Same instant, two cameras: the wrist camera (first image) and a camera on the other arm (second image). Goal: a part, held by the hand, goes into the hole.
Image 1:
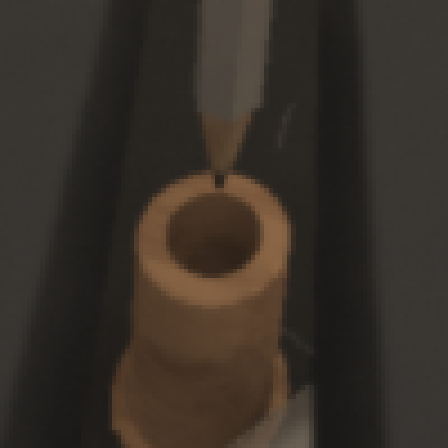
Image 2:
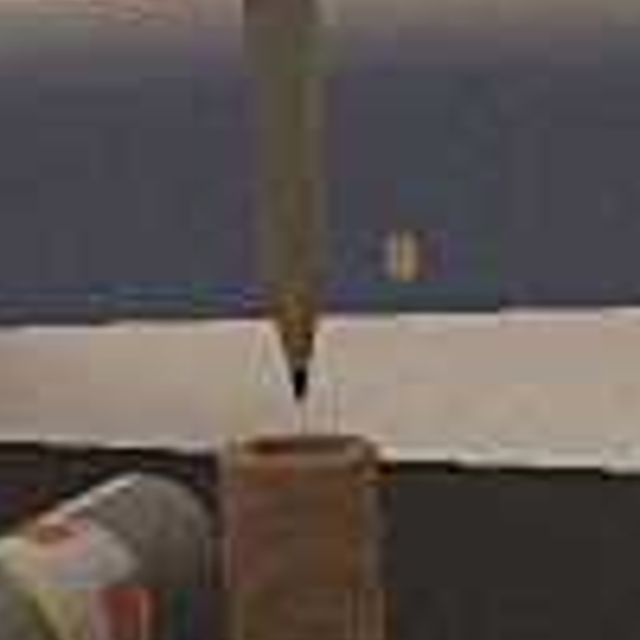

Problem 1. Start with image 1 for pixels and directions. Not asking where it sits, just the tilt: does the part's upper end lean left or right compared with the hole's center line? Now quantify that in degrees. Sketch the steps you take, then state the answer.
Bottom at (219, 187)
20 mm back along its center line: (230, 60)
If it were straight, that would be at (230, 59)
The difference has a component of 0.4 px right
At about 8.56 px/mm, that's 0.4 / 8.56 = 0.0 mm
Its upper end leans asin(0.0 / 20) = 0° that way
Answer: 0°
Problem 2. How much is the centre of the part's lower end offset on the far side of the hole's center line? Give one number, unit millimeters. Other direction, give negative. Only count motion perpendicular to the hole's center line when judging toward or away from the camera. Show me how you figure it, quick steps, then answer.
Image 1: bottom at (219, 187), hole at (214, 233)
Image 2: bottom at (300, 401), hole at (297, 447)
Let g be the gap along the axis, d the offset away from image 1's camera, and s the offset to the right in image 1
s ≈ 0.1 mm
In image 1 it looks 4.9 mm out along the axis: 0.64 g + 0.76 d = 4.9
In image 2 it looks 5.4 mm out along the axis: 0.98 g - 0.18 d - 0.1 s = 5.4
Solving: g = 5.8 mm, d = 1.6 mm
Answer: +1.6
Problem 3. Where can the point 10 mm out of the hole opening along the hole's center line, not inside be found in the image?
(219, 172)
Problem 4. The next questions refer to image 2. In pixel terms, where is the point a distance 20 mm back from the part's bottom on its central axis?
(292, 231)
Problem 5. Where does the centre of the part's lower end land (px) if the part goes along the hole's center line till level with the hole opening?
(302, 449)
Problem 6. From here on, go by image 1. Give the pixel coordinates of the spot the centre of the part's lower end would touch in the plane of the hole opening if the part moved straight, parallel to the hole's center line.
(216, 222)
